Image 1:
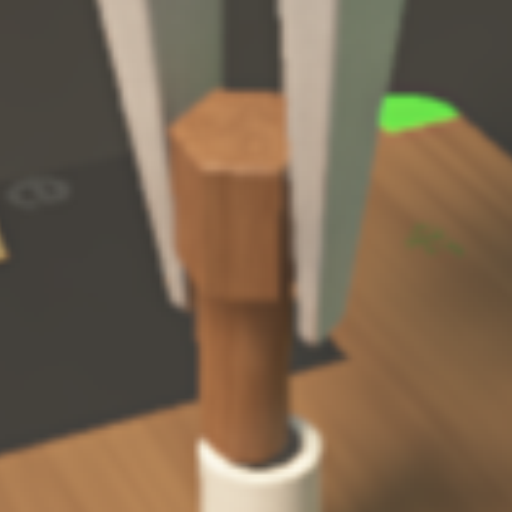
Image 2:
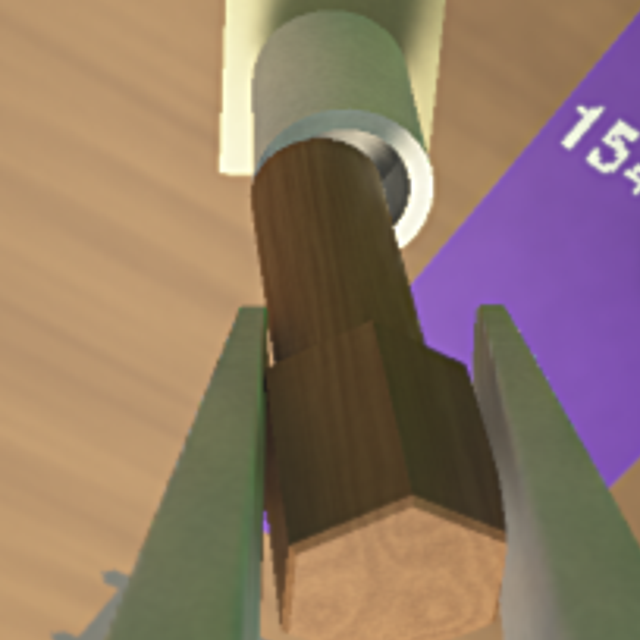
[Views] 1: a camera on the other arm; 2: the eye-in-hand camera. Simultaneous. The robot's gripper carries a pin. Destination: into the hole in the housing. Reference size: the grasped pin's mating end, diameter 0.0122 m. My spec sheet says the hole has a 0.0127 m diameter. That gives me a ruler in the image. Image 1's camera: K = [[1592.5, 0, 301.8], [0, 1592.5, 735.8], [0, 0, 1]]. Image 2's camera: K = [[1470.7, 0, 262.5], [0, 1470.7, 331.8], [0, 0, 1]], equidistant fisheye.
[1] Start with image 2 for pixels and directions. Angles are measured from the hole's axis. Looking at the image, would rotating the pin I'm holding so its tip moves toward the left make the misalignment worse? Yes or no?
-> Yes
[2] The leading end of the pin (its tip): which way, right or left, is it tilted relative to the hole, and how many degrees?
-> Left, 4°
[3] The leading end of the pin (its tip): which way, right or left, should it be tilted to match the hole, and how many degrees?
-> Right, 4°
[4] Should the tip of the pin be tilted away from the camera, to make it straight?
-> Yes
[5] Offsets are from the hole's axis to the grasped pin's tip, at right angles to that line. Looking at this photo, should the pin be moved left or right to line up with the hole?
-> It should be moved right.
